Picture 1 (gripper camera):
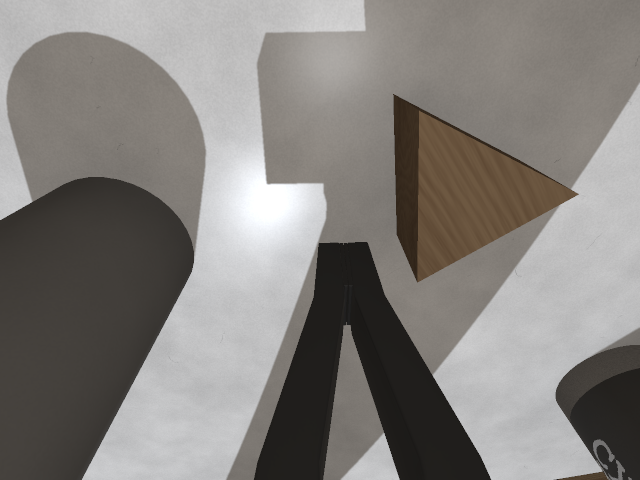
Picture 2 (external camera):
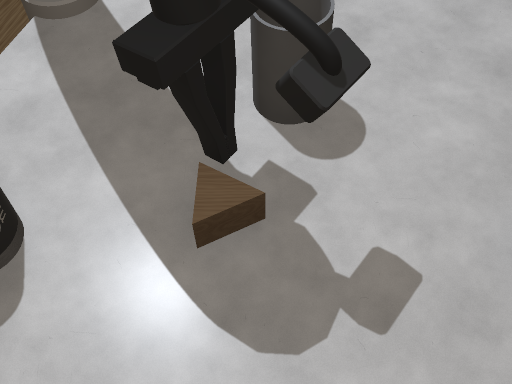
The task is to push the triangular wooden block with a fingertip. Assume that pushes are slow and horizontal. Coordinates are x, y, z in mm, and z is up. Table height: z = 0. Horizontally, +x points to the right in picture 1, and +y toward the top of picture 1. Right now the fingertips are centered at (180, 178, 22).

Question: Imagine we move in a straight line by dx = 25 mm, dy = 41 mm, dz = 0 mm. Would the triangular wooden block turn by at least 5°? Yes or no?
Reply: Yes

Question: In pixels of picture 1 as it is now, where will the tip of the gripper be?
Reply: (418, 164)

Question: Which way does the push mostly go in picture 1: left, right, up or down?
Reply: up

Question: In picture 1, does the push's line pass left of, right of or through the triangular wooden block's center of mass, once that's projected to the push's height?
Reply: Left of it
